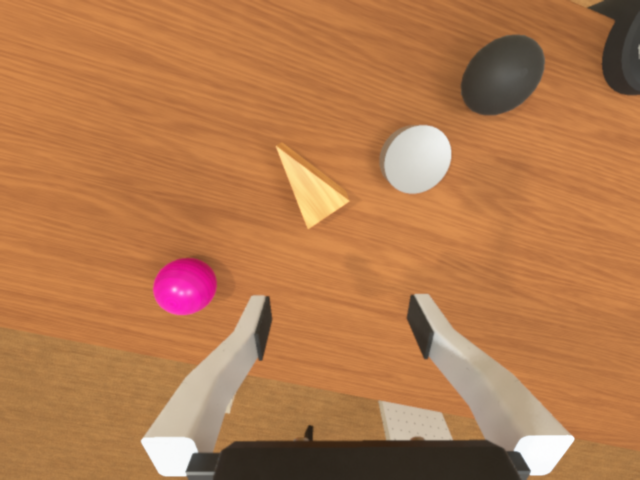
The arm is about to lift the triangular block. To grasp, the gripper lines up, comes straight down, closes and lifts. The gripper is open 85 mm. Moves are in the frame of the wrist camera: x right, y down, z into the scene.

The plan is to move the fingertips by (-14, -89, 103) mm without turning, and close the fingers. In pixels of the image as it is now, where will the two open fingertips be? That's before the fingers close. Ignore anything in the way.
(277, 194) and (359, 193)

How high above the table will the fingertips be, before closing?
25 mm

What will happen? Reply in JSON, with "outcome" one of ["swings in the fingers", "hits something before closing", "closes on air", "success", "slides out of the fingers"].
{"outcome": "success"}
